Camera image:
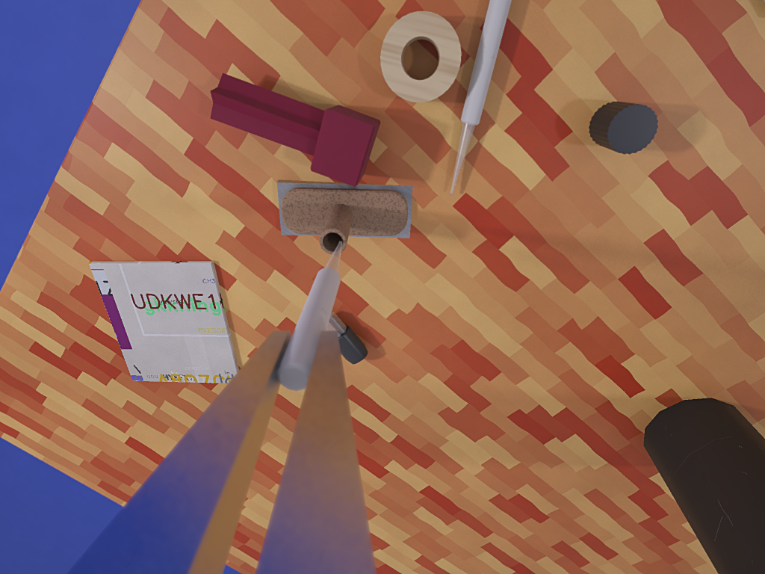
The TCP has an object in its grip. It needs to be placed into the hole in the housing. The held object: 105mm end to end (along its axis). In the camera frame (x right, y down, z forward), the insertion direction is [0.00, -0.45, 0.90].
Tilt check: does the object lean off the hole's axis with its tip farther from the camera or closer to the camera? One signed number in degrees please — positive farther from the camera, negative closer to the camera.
-2
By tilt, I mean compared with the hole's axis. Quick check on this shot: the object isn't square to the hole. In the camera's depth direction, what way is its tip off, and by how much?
Toward the camera, 2°
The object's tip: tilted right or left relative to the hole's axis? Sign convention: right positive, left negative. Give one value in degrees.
2
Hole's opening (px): [332, 242]
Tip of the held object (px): [340, 242]
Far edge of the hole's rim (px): [330, 251]
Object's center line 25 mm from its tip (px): [333, 263]
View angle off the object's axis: 23°
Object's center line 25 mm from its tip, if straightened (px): [336, 262]
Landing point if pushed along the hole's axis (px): [341, 241]
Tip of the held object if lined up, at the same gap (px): [332, 243]
